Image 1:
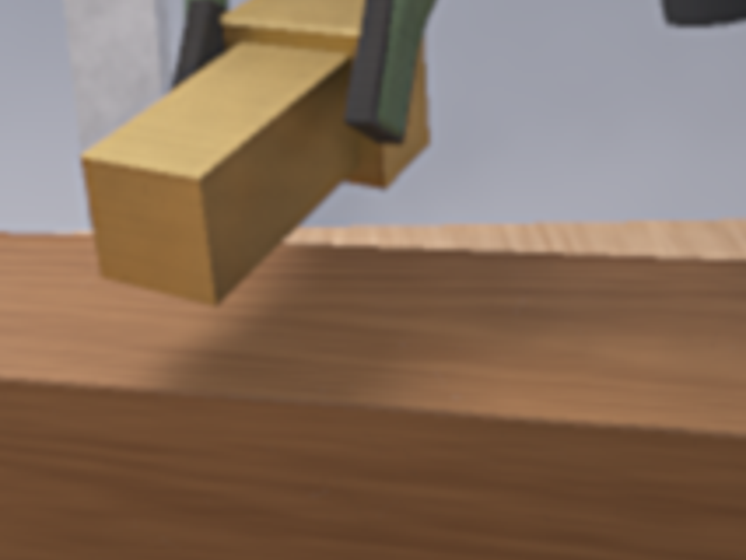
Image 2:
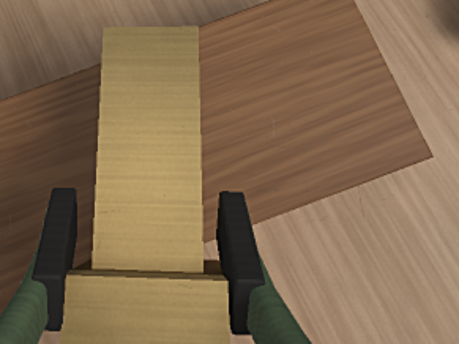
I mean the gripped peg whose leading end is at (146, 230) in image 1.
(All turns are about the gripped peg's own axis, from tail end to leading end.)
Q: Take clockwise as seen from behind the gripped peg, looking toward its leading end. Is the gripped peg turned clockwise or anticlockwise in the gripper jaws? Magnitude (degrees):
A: 6.4 deg anticlockwise
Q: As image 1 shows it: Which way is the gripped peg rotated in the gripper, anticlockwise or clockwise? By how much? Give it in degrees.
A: 6.4 deg clockwise
